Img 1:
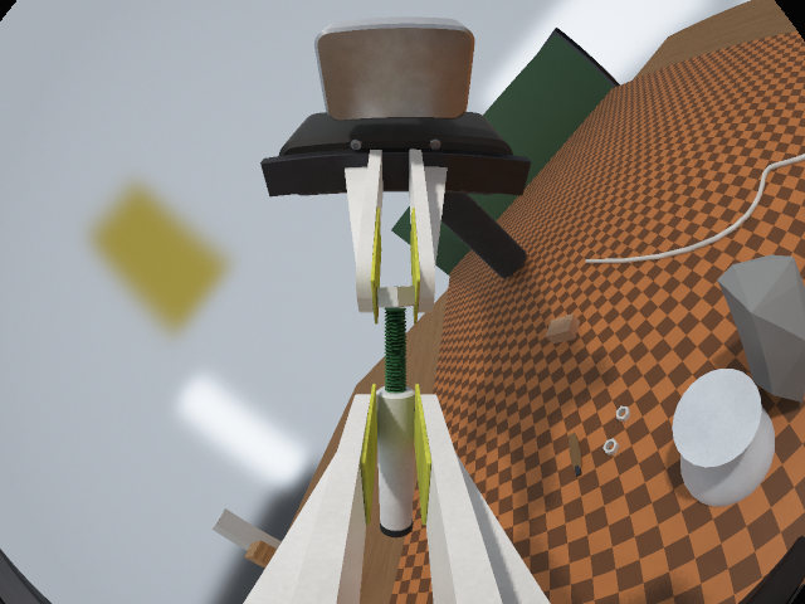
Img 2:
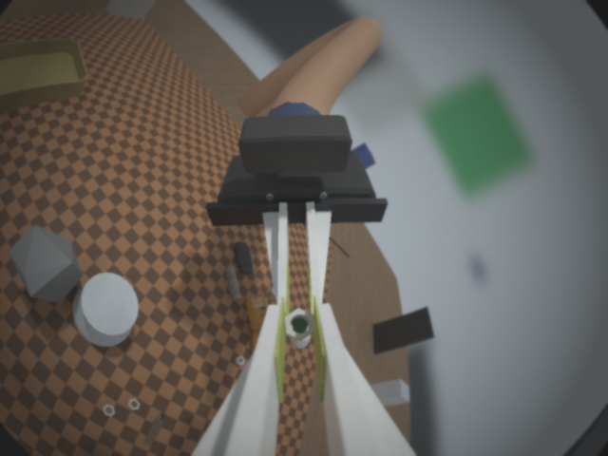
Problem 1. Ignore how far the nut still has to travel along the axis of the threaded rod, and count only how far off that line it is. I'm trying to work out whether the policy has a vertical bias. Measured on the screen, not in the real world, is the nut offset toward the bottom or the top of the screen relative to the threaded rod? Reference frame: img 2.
Bottom
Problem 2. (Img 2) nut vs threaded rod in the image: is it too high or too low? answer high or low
low
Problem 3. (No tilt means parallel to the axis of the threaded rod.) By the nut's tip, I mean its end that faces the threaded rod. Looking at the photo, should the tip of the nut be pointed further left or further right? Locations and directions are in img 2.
It should be pointed further right.
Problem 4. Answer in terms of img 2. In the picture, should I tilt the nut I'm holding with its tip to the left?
No
